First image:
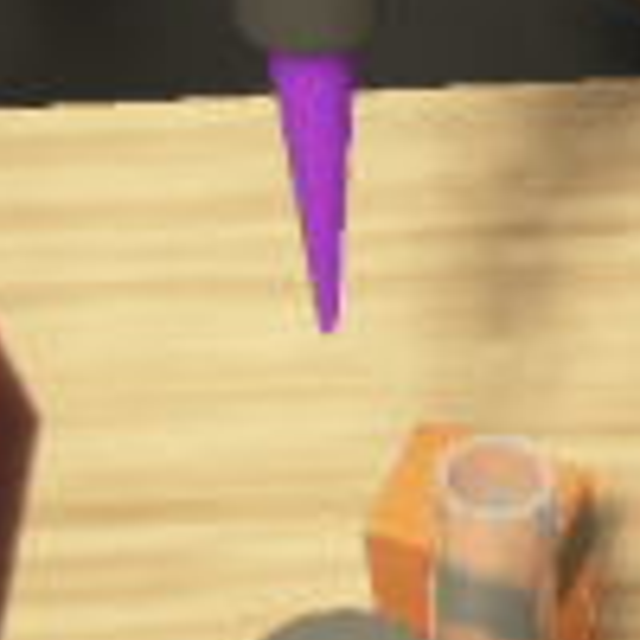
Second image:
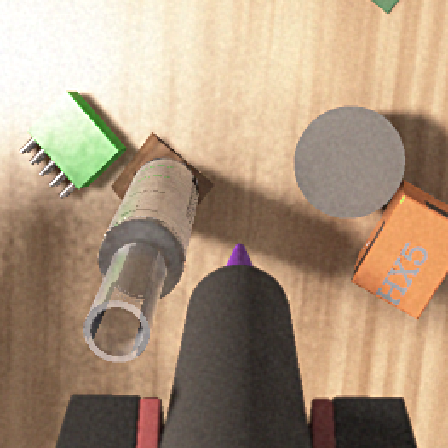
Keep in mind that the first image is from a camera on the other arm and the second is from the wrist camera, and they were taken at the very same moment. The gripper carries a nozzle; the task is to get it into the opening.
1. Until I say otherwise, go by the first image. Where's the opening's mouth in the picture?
(495,476)
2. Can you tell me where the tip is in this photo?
(327,329)
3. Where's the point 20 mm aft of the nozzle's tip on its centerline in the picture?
(320,200)
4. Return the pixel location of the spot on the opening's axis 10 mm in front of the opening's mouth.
(499,412)
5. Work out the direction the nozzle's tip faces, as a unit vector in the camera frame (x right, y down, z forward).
[-0.06, 0.77, 0.63]
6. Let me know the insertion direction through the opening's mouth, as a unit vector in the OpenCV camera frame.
[-0.10, 0.78, 0.62]
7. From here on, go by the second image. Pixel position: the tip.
(239,248)
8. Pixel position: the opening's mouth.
(116,332)
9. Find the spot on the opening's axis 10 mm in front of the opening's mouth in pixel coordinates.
(111,349)
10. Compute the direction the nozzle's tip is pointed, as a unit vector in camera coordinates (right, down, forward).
[0.03, -0.35, 0.94]
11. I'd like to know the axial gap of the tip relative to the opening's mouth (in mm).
0.2
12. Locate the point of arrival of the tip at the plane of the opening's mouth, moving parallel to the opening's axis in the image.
(239,248)
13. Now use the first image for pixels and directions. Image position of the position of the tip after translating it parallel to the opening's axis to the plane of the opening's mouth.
(327,330)
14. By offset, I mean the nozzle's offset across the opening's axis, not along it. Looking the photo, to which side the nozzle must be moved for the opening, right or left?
Right
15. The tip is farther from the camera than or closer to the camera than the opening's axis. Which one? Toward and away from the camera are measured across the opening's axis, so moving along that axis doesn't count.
farther
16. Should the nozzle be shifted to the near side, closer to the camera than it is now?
Yes
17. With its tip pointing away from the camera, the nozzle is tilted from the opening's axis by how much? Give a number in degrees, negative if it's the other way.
0
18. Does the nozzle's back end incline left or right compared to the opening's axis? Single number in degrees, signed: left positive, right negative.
+3
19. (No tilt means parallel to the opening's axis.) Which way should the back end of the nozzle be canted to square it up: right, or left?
It should be canted right.
